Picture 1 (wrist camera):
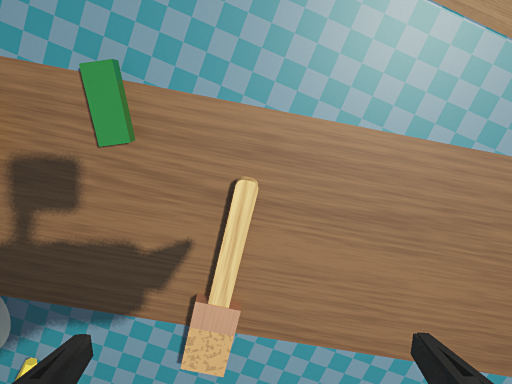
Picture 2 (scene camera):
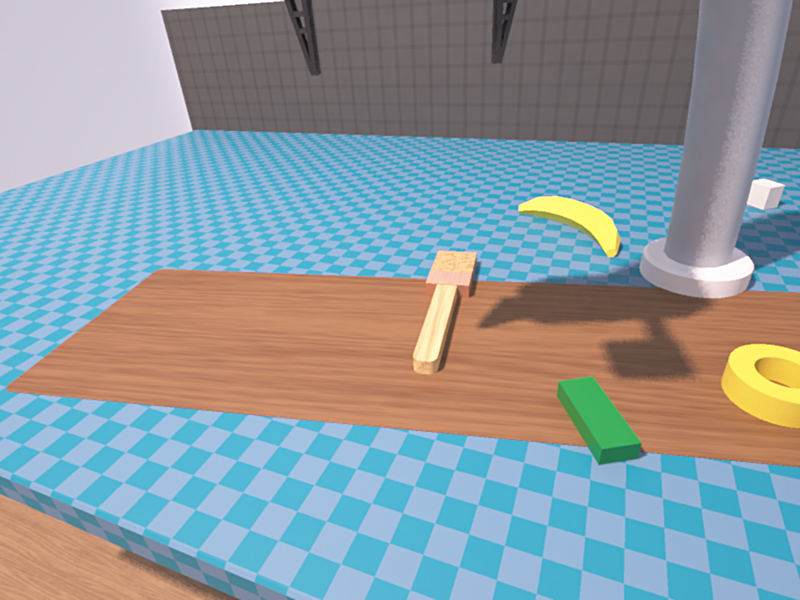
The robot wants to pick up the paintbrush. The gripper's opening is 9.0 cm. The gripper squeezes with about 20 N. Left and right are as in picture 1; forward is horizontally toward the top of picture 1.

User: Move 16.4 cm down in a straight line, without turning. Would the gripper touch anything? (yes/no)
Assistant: no
